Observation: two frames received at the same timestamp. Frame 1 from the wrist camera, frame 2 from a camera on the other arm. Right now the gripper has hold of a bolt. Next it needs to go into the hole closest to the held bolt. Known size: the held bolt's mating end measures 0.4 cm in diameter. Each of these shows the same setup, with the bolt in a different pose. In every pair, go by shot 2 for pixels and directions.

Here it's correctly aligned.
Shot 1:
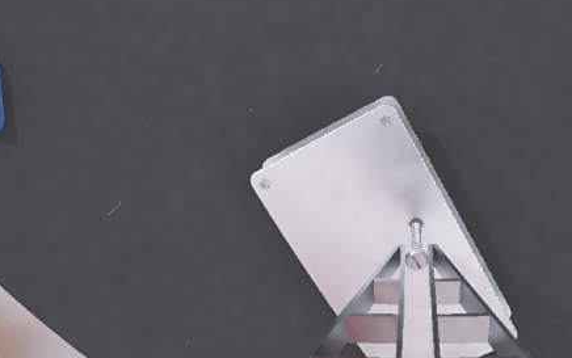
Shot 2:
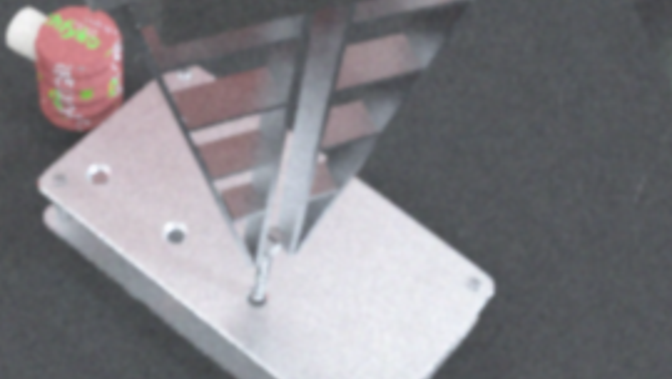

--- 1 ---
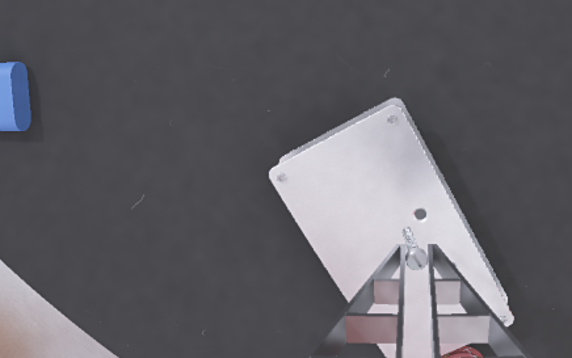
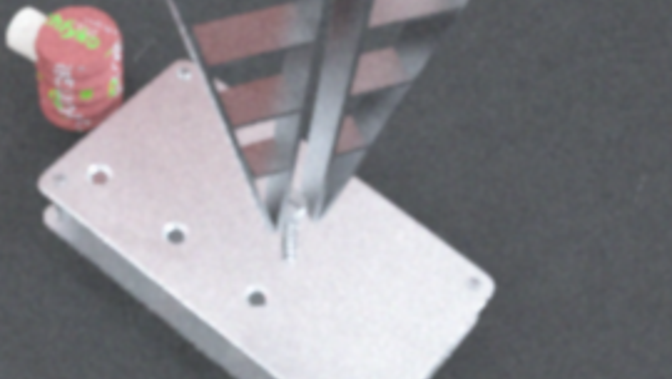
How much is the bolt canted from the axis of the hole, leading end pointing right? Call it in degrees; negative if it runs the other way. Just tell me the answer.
5

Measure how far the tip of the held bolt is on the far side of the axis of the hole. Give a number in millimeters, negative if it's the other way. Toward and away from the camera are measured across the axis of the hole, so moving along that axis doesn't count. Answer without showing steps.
1.5

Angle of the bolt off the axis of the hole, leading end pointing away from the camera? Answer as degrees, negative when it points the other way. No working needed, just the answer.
7

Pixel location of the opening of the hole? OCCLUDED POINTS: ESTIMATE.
(257, 297)

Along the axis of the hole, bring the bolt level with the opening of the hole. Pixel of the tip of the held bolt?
(279, 296)

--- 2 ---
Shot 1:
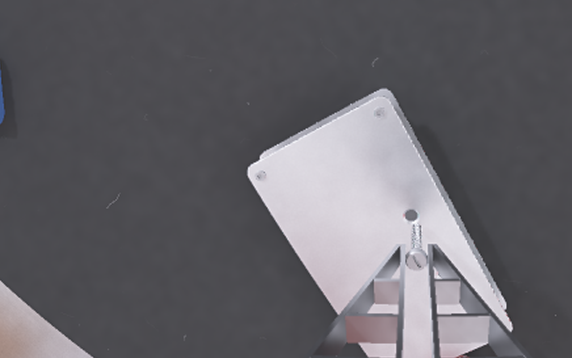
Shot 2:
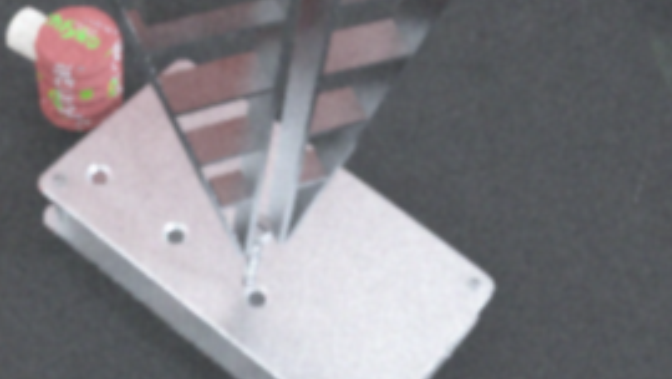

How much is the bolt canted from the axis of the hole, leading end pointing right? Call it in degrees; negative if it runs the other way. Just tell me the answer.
0

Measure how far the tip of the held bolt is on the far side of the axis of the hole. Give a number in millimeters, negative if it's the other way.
1.1

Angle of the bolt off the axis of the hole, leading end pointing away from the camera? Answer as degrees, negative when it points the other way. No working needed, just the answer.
0

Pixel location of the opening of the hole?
(257, 297)

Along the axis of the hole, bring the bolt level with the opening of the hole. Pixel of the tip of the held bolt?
(246, 291)
